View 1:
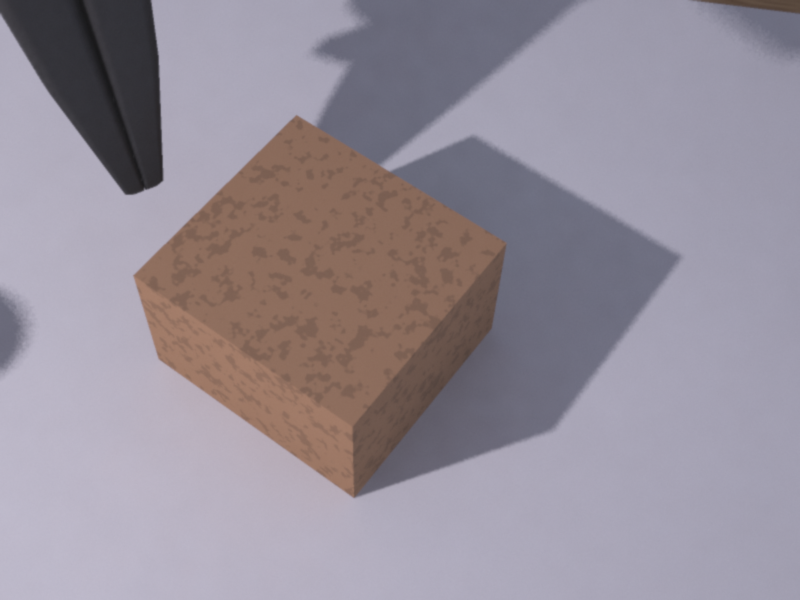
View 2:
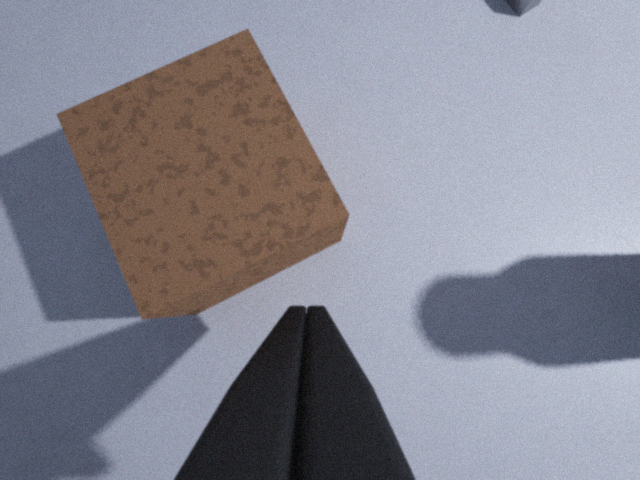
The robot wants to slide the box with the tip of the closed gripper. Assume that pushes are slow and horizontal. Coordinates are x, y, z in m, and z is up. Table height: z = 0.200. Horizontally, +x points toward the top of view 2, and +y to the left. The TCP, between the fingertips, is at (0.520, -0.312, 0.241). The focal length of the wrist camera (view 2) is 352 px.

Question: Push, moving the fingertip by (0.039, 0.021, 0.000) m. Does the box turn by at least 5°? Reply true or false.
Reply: true

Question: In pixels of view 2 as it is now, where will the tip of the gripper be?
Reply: (246, 195)

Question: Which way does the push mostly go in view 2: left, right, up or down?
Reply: up

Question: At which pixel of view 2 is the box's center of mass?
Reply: (219, 186)

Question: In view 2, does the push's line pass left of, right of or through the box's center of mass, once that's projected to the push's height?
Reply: Right of it

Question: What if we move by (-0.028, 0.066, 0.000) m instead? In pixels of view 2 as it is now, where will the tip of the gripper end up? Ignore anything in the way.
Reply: (84, 413)

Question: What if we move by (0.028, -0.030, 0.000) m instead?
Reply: (398, 230)
